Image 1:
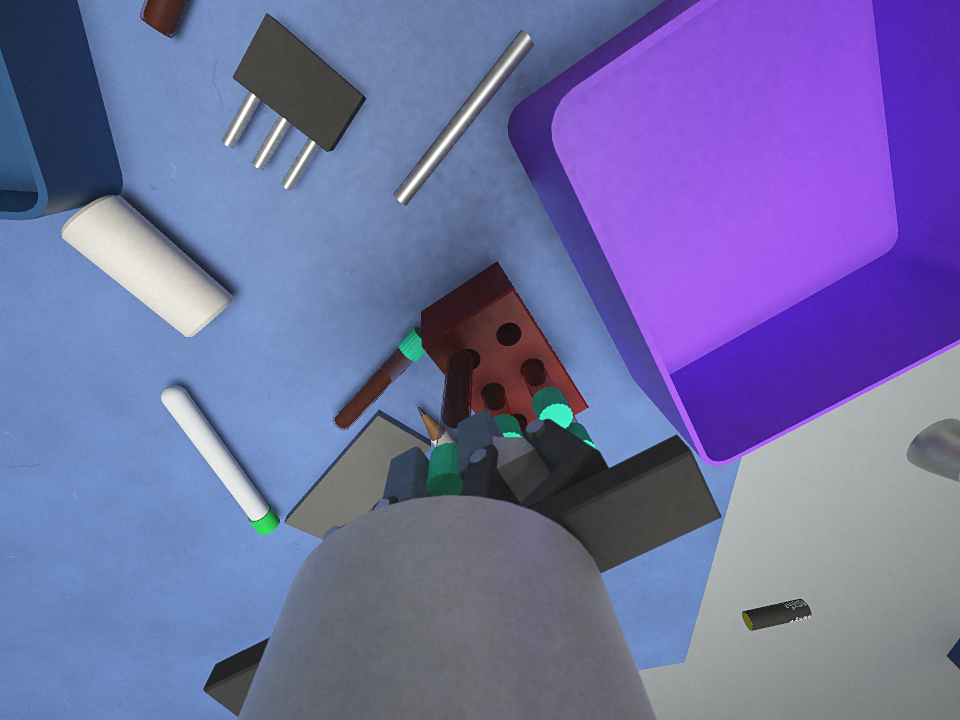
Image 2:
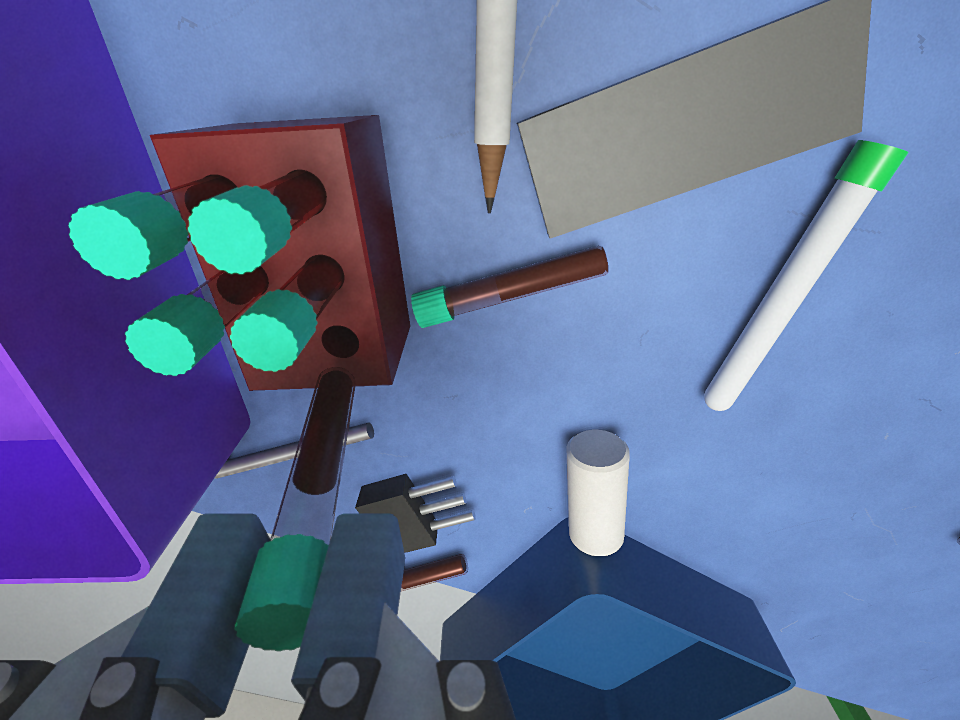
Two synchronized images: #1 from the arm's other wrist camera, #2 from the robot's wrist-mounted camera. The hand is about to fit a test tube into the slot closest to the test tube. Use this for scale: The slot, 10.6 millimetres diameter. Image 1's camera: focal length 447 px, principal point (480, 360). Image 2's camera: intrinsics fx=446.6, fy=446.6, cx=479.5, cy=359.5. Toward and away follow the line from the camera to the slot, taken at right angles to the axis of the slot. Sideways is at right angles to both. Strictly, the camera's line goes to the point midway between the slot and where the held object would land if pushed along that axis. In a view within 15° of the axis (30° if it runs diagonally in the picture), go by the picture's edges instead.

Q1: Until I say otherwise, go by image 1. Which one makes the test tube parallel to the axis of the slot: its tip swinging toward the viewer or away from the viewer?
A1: Away

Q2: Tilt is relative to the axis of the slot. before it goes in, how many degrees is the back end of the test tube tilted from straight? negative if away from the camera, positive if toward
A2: -3°

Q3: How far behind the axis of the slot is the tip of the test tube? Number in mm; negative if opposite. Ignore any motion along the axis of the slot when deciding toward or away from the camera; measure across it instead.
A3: -6.3

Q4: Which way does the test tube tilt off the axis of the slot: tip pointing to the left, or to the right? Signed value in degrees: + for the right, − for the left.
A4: 8

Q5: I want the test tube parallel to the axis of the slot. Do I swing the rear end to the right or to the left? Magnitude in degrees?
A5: Right, 8 degrees
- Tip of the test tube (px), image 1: (460, 358)
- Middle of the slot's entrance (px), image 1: (468, 360)
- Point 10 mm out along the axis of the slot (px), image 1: (470, 371)
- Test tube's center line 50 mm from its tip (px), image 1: (453, 447)
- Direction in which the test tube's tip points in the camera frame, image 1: [0.01, -0.53, 0.85]
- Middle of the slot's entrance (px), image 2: (340, 342)
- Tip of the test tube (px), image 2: (337, 380)
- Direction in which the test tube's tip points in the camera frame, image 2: [-0.15, -0.51, 0.85]
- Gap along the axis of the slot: 9.3 mm
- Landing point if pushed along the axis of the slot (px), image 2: (346, 362)
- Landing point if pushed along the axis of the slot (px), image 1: (458, 348)
